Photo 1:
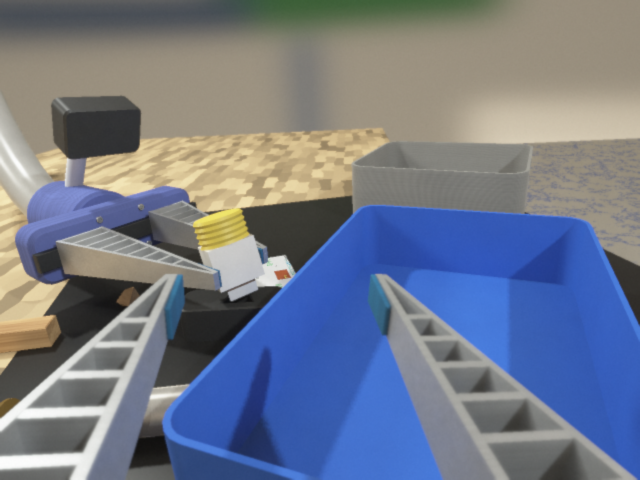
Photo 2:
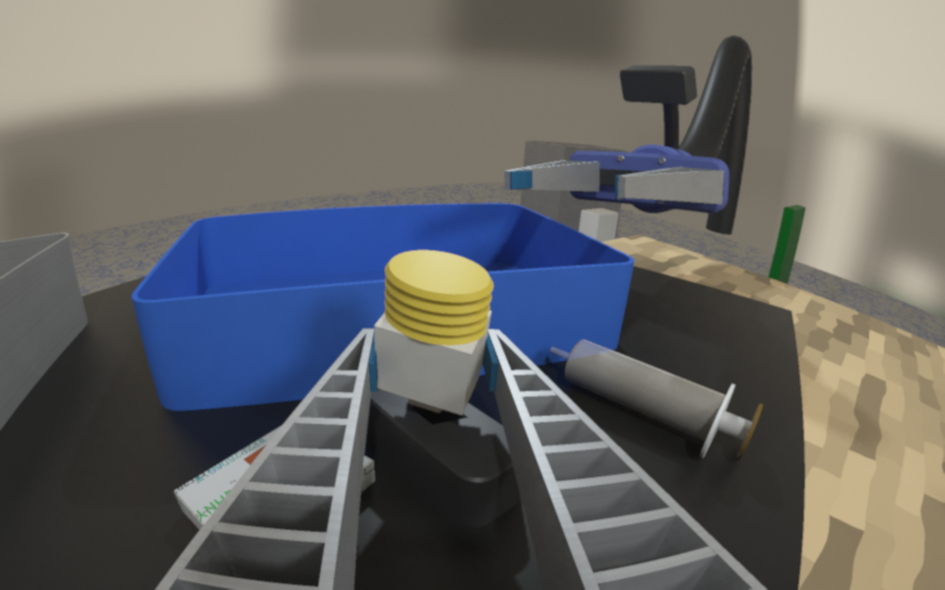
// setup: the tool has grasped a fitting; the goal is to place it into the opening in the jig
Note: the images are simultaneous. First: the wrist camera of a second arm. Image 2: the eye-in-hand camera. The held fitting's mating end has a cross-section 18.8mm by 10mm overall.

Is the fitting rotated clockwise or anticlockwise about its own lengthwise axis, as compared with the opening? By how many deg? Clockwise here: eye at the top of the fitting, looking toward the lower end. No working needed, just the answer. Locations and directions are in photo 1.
Anticlockwise, 31°

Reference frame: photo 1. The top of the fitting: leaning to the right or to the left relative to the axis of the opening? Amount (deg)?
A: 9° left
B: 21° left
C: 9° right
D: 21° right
A

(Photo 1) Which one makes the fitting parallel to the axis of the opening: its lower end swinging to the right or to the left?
Left

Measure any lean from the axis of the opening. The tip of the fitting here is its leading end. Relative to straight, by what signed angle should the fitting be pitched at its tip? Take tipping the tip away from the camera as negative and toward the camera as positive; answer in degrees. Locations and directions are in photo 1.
-8°
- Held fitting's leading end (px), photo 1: (242, 293)
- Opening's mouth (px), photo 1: (238, 297)
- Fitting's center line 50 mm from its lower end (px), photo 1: (218, 218)
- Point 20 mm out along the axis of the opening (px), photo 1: (234, 269)
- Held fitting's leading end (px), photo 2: (428, 398)
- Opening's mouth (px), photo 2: (433, 408)
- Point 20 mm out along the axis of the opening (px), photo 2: (434, 359)
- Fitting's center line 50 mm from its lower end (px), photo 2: (438, 276)
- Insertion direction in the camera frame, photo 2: [-0.06, 0.92, 0.38]
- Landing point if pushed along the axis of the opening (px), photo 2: (428, 405)
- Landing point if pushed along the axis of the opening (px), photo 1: (242, 297)

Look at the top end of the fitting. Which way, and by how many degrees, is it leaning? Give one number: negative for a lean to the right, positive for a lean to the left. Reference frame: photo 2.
-2°

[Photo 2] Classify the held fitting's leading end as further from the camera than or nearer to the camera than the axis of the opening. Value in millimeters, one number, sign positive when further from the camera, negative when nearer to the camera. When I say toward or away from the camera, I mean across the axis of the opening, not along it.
2.1

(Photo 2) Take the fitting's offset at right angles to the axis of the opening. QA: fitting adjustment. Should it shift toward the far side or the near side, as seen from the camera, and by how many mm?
Near side, 2.1 mm
